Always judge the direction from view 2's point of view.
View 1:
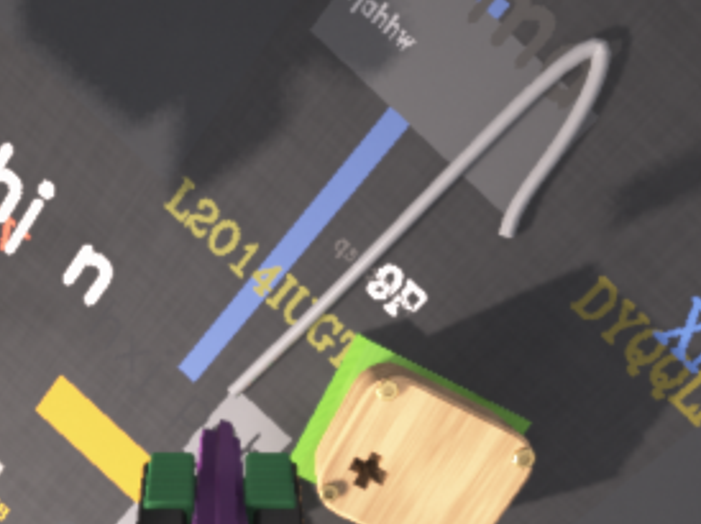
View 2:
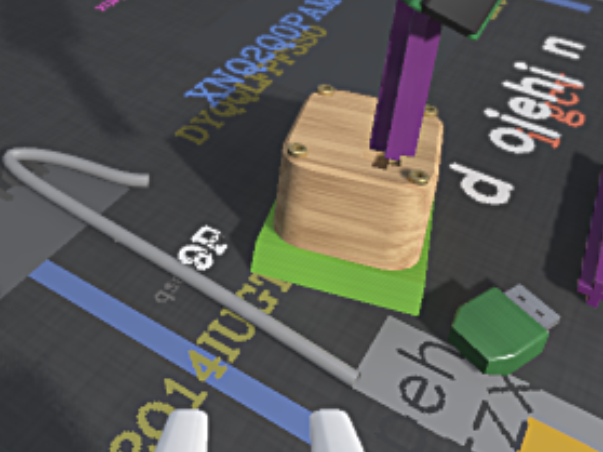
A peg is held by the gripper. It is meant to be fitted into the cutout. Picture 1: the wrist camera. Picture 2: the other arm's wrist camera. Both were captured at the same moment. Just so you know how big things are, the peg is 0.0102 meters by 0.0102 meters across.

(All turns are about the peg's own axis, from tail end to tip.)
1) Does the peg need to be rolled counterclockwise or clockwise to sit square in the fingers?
Counterclockwise
